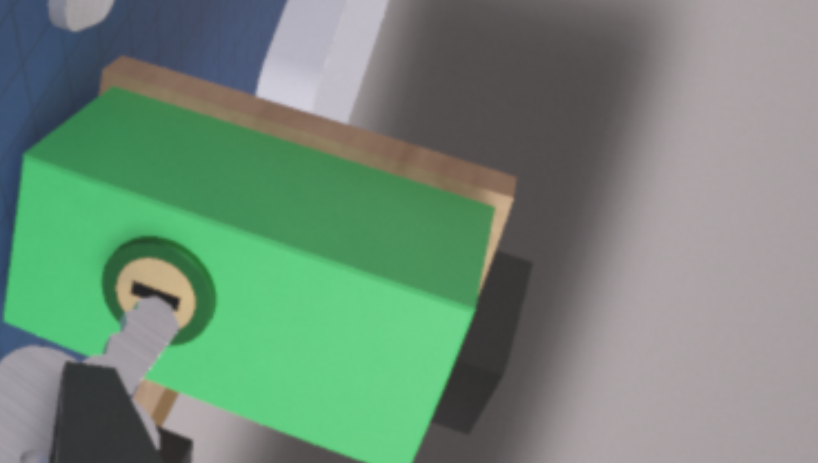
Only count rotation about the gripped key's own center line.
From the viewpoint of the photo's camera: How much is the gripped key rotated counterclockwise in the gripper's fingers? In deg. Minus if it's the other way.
-9
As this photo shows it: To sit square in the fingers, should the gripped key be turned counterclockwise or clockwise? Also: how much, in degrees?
counterclockwise, 9°
